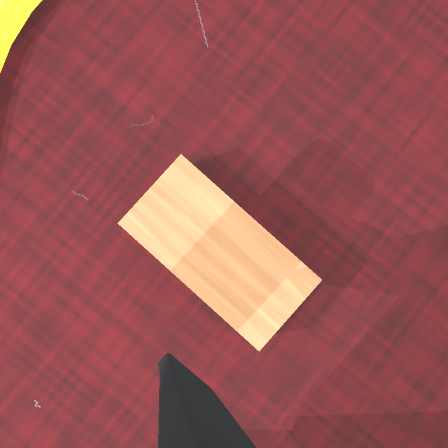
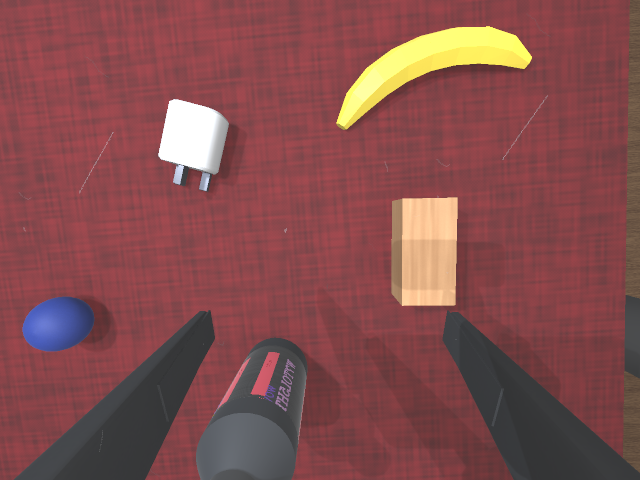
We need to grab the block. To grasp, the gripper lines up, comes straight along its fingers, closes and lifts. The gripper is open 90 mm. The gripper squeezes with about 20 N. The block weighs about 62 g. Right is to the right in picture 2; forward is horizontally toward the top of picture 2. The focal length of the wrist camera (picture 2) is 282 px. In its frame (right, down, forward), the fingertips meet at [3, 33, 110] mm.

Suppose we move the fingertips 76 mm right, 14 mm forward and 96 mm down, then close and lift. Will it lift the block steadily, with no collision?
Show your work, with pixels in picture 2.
Open fingertips: [370, 255] and [497, 254]
Their height above the table: 37 mm
Way in: clear.
Between the pads: nothing. They close 2 mm short of it.
Answer: No.
